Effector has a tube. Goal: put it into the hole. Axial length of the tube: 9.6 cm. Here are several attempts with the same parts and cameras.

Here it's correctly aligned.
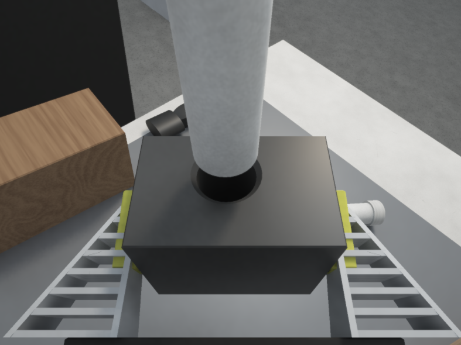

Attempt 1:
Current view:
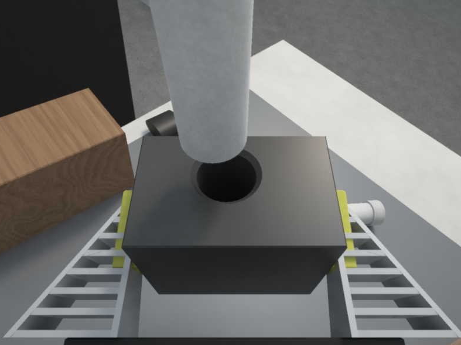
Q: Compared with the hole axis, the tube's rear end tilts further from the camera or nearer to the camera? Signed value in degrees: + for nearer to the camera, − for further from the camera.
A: 0
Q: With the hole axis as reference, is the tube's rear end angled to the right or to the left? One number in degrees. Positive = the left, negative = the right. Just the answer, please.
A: 0
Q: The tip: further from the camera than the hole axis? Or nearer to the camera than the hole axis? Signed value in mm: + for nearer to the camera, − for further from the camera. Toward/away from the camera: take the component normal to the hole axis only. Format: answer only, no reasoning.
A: -1.5
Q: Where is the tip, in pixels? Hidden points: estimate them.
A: [213, 139]
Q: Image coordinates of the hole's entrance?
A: [226, 173]
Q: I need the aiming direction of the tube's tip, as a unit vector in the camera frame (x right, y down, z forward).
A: [0.00, 0.50, 0.86]
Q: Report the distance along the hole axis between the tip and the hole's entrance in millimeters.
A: 12.4 mm

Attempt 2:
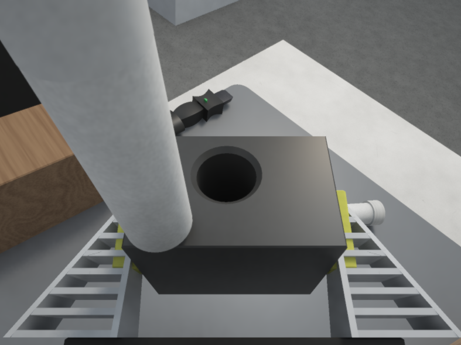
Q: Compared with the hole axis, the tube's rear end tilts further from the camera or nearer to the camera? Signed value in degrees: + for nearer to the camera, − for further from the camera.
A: -1
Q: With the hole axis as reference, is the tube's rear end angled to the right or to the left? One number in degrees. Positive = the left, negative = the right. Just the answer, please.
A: -1
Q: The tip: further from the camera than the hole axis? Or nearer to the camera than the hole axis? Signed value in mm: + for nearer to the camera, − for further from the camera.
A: 12.1
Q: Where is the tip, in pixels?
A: [159, 223]
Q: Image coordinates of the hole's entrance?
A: [226, 173]
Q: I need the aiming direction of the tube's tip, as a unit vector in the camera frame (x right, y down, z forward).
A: [-0.01, 0.52, 0.85]
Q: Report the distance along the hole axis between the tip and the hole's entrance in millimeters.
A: 1.3 mm

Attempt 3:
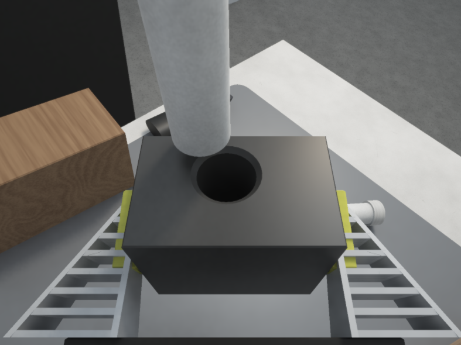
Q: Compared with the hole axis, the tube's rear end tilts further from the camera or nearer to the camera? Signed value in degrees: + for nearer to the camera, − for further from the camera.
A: 0
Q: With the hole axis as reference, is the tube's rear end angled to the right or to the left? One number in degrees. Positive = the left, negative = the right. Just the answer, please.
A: 0
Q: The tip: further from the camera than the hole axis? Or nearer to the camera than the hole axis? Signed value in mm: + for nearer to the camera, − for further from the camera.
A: -10.4
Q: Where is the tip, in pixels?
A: [201, 136]
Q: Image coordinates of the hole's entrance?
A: [226, 173]
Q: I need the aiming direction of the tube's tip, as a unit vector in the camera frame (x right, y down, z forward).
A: [0.00, 0.50, 0.86]
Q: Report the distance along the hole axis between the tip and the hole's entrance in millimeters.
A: 4.4 mm
